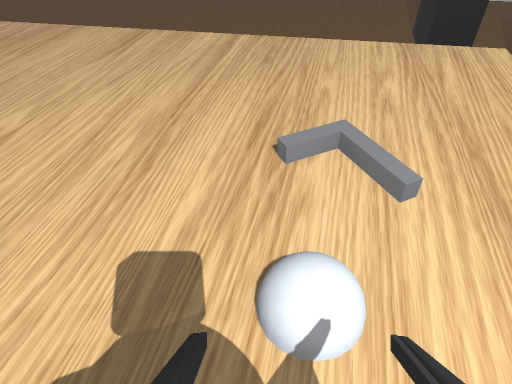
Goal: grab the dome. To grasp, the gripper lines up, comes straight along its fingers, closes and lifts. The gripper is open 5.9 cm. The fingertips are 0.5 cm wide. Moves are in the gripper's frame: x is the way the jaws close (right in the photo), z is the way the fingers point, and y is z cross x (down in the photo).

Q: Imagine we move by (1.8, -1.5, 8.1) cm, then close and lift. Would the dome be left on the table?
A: Yes
